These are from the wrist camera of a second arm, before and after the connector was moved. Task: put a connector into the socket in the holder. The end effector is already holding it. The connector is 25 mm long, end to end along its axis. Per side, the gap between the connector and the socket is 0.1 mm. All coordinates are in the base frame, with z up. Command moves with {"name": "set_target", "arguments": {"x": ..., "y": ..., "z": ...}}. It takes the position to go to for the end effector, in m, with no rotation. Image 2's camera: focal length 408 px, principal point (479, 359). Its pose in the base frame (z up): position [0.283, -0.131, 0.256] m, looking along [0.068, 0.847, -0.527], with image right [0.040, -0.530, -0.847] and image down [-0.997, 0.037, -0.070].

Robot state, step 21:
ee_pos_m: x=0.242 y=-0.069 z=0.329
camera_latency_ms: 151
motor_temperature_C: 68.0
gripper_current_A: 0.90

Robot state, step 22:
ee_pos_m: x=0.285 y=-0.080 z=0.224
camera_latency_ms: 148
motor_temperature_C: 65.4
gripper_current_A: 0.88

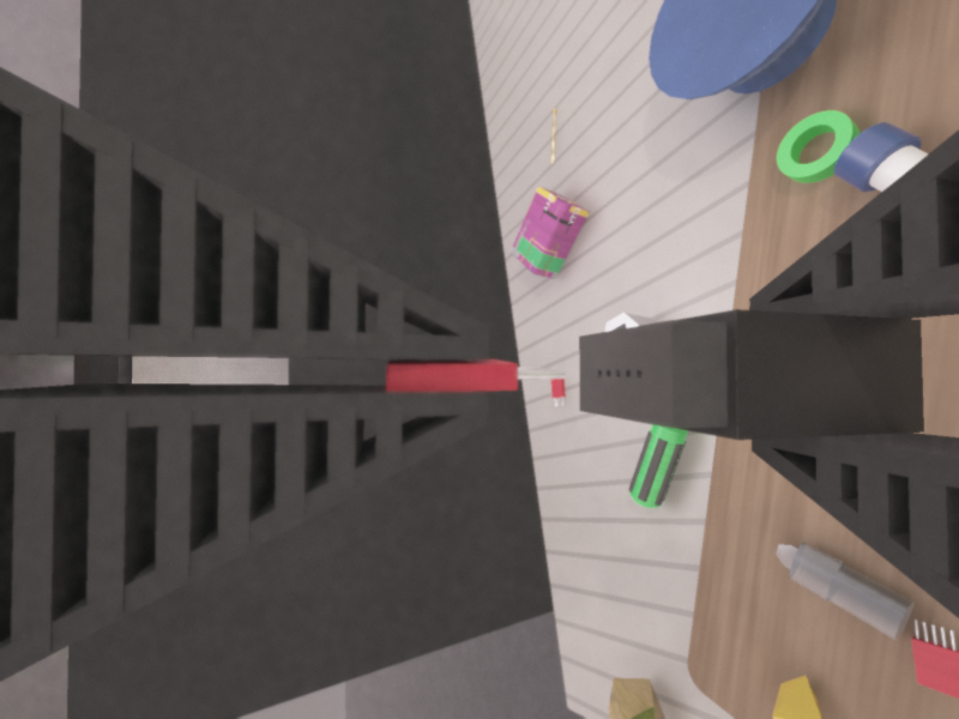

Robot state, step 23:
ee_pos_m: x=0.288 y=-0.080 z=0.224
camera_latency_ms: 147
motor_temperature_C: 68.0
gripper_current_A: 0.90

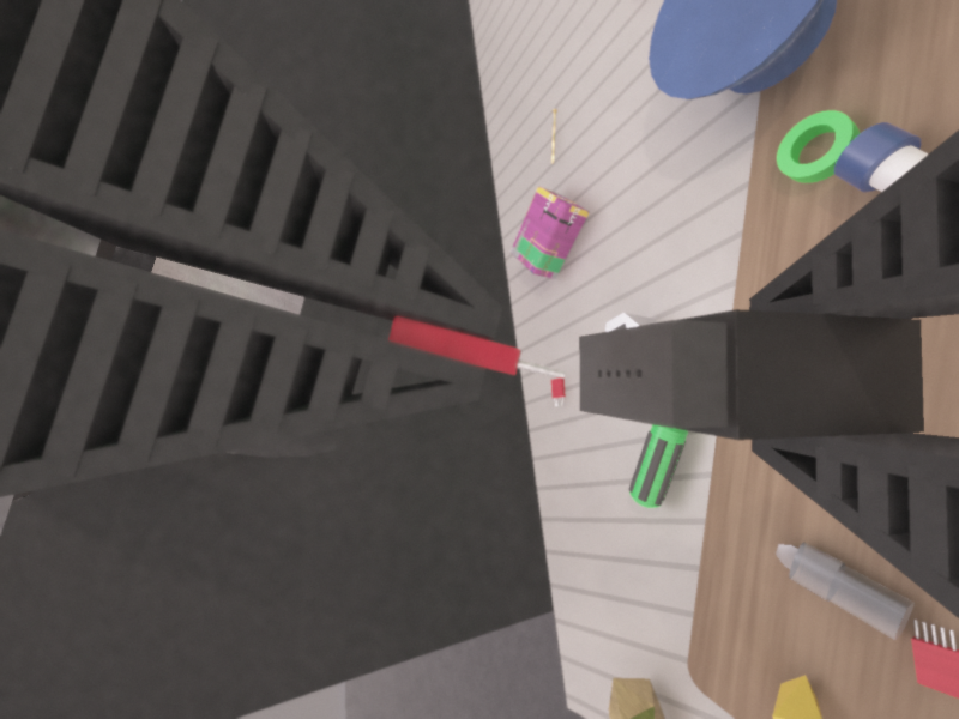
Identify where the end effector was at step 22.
x=0.285 y=-0.080 z=0.224
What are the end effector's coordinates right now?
x=0.288 y=-0.080 z=0.224
